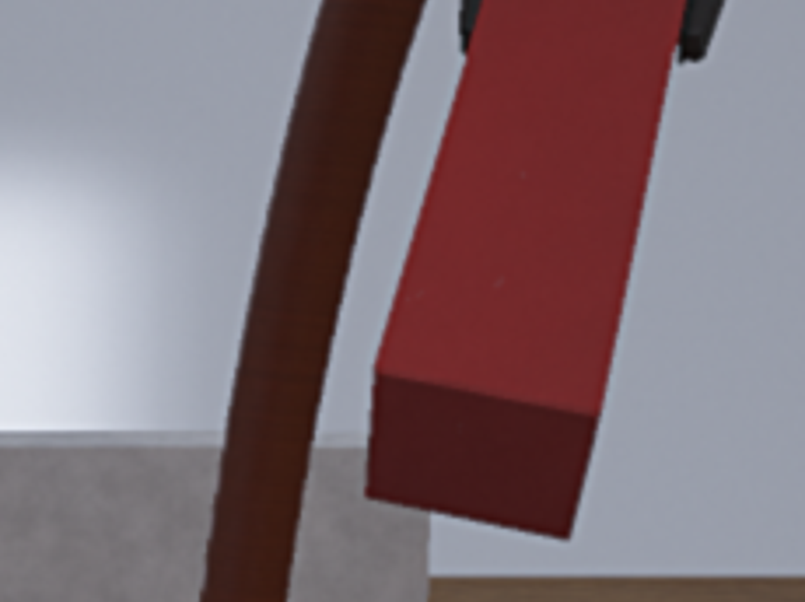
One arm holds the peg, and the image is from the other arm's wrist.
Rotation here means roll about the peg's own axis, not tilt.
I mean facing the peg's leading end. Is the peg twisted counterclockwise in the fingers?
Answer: no

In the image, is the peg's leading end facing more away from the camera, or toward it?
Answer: toward

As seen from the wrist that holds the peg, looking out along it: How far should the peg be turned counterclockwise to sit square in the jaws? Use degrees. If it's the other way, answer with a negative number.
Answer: -10
